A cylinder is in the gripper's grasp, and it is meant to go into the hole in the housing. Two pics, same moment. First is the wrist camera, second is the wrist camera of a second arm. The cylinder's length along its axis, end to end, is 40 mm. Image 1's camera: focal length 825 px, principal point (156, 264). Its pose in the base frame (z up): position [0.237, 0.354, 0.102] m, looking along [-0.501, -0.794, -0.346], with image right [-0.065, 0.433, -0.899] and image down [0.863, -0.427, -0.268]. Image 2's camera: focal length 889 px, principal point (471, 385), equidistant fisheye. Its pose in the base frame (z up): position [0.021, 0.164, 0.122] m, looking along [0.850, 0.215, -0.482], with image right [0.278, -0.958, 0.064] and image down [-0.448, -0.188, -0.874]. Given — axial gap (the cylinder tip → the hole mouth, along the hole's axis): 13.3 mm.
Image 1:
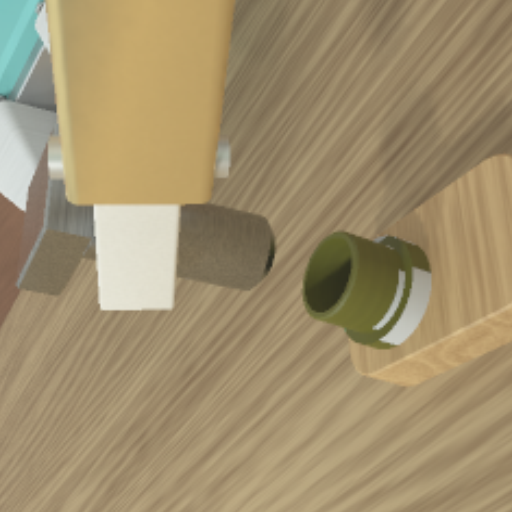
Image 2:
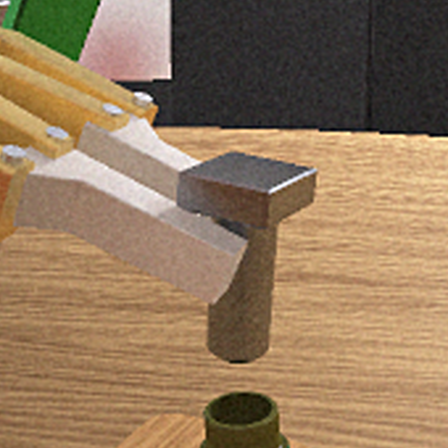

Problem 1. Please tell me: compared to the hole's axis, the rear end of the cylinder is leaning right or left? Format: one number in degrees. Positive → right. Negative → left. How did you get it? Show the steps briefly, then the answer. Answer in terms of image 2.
Tip at (237, 353)
30 mm back along its center line: (245, 216)
If it were straight, that would be at (230, 216)
The difference has a component of 15.3 px right
At about 5.1 px/mm, that's 15.3 / 5.1 = 3.0 mm
Its rear end leans asin(3.0 / 30) = 6° that way, so its tip points left
So: +6
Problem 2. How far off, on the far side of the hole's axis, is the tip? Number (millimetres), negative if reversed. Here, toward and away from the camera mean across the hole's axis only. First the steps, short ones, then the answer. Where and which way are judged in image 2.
Image 2: tip at (237, 353), hole at (240, 408)
Image 1: tip at (263, 255), hole at (327, 274)
Let g be the gap along the axis, d the offset away from image 2's camera, and s the offset to the right in image 2
s ≈ 0.1 mm
In image 2 it looks 11.6 mm out along the axis: 0.86 g + 0.5 d = 11.6
In image 1 it looks 11.2 mm out along the axis: 0.85 g - 0.48 d + 0.21 s = 11.2
Solving: g = 13.3 mm, d = 0.3 mm
So: +0.3
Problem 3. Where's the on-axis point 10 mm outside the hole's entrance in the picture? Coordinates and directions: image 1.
(279, 259)
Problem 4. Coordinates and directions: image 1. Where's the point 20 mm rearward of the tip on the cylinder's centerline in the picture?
(153, 231)
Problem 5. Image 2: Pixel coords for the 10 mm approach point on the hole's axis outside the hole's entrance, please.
(237, 367)
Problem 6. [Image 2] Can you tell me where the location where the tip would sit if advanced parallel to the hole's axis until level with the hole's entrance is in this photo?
(241, 408)
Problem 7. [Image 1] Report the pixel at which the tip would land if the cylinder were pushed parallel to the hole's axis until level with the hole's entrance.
(327, 275)
